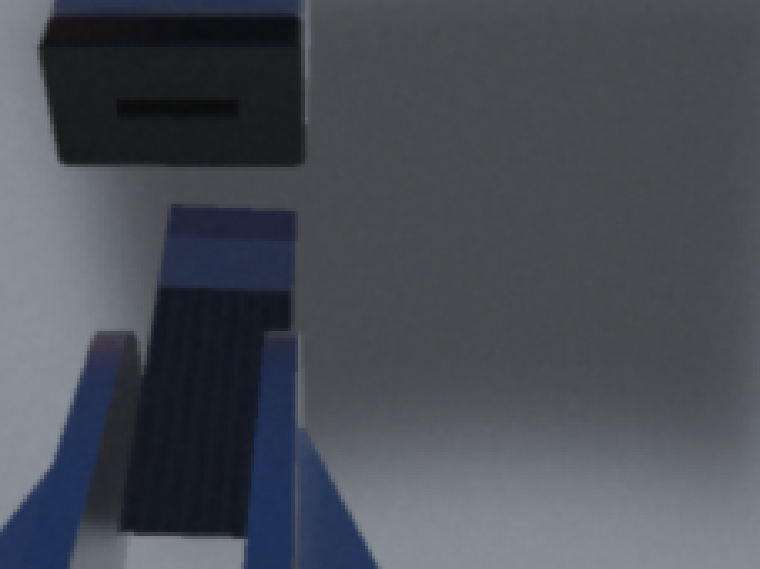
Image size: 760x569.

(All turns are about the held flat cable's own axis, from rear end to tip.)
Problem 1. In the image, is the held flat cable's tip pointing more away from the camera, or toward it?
away
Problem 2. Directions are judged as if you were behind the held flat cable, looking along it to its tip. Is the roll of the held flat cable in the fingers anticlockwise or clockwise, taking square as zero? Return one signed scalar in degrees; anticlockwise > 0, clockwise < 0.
-4
